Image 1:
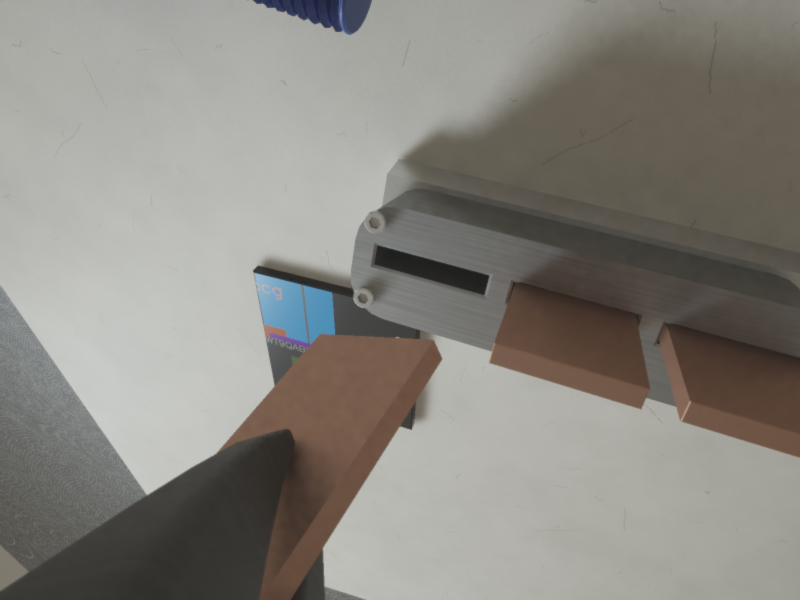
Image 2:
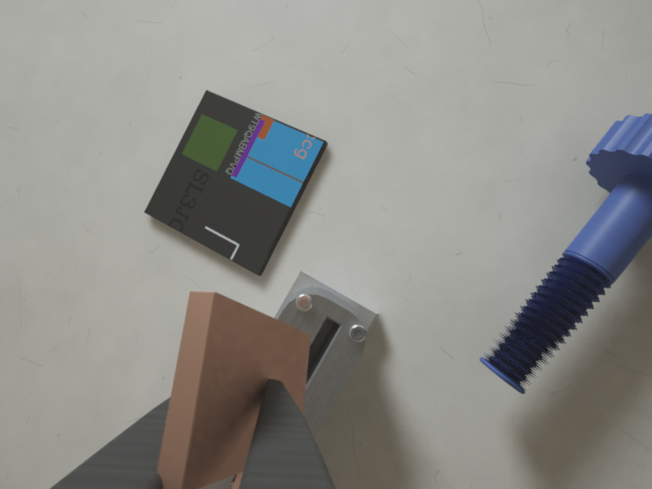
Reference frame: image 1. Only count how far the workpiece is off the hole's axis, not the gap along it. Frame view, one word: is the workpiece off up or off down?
down
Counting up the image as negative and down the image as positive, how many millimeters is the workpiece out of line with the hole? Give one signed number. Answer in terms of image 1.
+3.5 mm
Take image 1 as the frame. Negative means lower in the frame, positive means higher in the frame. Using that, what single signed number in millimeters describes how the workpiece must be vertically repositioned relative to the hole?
+3.5 mm
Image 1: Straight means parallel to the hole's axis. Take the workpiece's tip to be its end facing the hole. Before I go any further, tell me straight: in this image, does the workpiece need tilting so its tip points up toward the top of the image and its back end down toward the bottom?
No
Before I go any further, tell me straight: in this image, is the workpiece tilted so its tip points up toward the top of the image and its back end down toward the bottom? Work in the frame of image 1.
Yes
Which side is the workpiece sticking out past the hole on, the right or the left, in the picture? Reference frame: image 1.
left
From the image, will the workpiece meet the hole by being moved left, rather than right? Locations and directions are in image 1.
No
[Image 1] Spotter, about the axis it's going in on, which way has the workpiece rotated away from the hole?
Counterclockwise
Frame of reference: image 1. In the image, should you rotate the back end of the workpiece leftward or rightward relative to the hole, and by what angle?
Rightward, 12.4°
